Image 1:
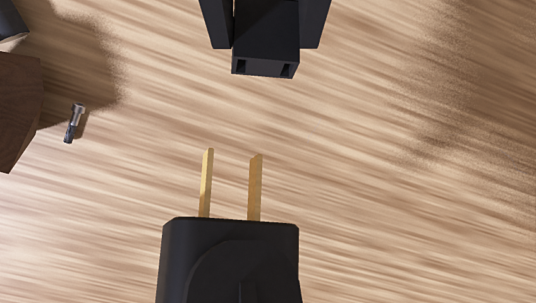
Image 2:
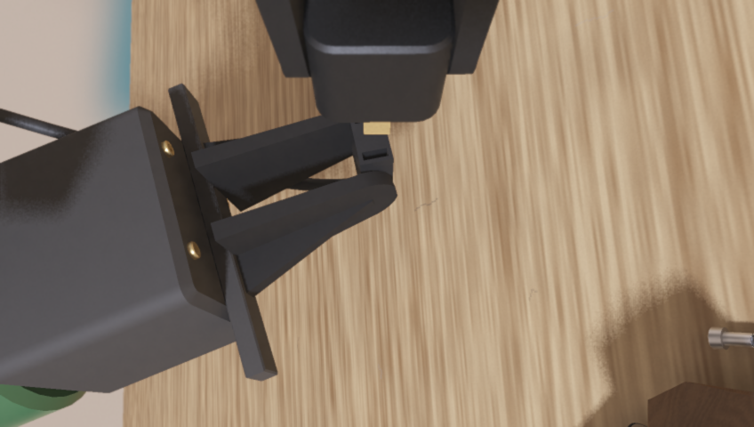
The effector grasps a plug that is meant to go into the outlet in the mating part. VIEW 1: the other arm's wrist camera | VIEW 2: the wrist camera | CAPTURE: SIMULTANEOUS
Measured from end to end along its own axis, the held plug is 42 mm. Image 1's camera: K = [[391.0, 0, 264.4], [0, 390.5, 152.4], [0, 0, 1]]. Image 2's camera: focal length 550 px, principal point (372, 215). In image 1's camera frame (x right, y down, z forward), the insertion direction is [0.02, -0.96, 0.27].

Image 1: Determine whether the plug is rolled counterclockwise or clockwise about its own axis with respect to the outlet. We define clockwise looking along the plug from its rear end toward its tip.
clockwise
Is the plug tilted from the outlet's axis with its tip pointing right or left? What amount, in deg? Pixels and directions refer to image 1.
right, 1 degree
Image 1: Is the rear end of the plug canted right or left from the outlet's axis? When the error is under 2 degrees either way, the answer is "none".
none
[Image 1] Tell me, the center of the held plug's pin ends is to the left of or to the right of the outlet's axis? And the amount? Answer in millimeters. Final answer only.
left, 7.7 mm
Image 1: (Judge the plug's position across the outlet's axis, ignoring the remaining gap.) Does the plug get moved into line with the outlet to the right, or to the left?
right
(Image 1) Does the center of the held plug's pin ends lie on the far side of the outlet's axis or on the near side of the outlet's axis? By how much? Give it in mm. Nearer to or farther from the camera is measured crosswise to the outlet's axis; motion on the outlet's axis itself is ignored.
near side, 0.5 mm
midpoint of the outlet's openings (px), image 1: (264, 68)
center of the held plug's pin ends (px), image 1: (232, 153)
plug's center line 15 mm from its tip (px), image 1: (229, 211)
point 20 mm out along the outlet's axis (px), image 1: (262, 136)
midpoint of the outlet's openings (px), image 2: (370, 135)
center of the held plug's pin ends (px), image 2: (376, 110)
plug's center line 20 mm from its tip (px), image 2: (377, 59)
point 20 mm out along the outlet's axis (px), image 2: (369, 96)
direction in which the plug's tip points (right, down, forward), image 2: [0.00, 0.37, 0.93]
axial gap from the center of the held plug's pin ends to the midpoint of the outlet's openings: 25.0 mm
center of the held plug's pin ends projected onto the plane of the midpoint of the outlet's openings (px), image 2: (377, 158)
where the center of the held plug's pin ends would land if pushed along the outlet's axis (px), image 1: (236, 66)
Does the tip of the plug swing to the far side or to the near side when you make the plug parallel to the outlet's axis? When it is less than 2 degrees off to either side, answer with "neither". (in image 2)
neither
